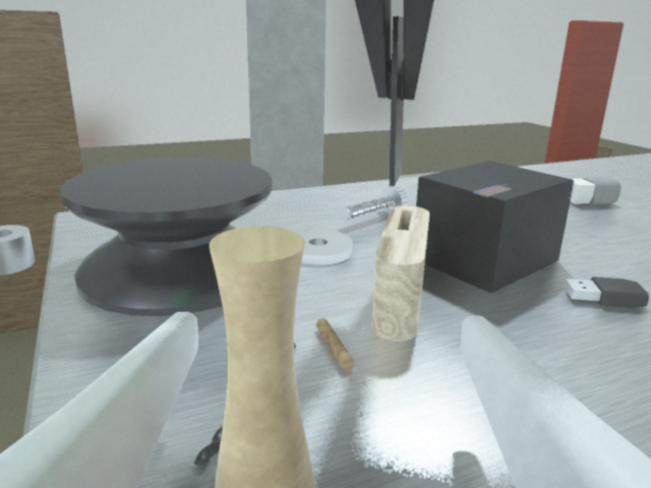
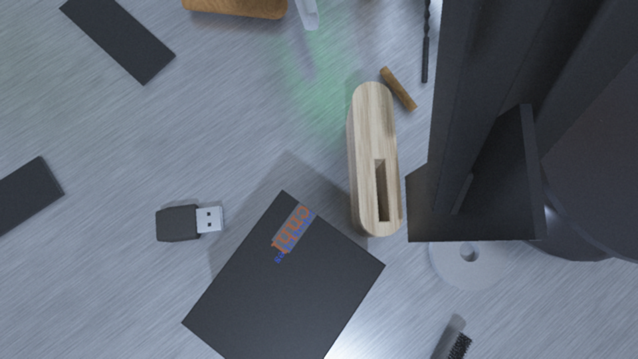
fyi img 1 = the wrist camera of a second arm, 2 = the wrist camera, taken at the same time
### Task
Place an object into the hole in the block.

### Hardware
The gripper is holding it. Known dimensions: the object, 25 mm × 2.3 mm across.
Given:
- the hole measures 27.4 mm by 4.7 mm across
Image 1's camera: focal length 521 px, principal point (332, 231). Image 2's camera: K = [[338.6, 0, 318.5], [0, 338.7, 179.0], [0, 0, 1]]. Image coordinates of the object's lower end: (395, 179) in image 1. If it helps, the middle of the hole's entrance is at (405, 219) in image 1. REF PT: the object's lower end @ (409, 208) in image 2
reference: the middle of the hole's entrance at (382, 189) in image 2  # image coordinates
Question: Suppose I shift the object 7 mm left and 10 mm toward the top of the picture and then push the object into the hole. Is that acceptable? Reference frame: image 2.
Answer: Not yet. Tilt the object's tail end 2 degrees left, pivoting on its tip. Roll it 2 degrees counterclockwise, as seen from its tail end. Then make that move, and guide it straight in.
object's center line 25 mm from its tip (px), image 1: (397, 125)
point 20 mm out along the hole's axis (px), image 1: (408, 176)
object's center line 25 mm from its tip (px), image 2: (435, 200)
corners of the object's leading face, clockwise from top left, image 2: (404, 176), (410, 176), (413, 242), (407, 242)
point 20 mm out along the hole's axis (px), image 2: (393, 180)
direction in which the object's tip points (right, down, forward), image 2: [-0.06, 0.19, 0.98]
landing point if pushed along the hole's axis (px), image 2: (399, 212)
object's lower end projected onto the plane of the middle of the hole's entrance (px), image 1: (393, 211)
